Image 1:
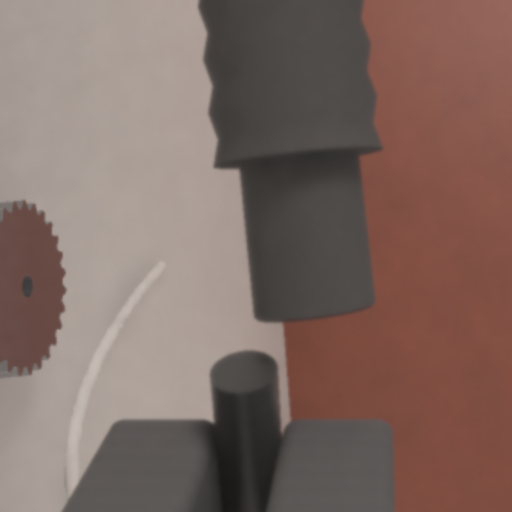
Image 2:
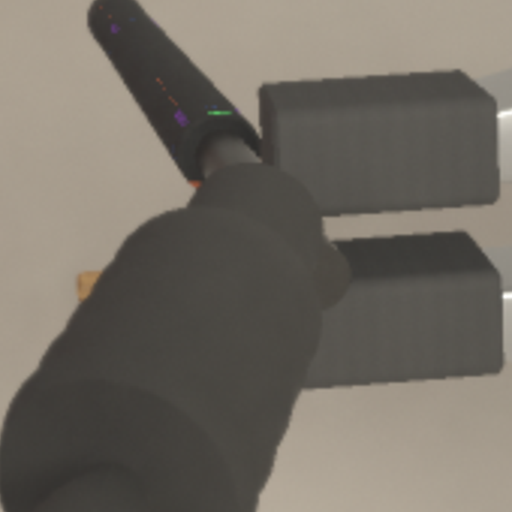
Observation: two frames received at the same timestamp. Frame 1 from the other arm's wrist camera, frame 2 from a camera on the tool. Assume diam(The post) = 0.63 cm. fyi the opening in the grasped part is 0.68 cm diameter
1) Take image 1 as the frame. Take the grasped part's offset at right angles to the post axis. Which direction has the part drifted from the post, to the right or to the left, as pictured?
It has drifted to the right.
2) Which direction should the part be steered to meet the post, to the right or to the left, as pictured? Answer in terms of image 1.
It should be steered to the left.
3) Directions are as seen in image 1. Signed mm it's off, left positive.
-7.1 mm
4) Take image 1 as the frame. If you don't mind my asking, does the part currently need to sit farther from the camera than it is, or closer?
closer
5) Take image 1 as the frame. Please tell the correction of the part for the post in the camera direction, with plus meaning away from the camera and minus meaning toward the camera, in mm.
-4.8 mm
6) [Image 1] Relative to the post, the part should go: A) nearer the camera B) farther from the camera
A
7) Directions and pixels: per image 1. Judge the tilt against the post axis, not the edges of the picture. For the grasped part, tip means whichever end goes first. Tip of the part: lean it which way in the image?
Left
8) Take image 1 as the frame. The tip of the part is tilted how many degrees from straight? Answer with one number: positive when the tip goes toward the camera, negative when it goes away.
+26°
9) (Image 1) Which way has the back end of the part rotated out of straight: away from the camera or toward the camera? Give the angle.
Away from the camera, 26°
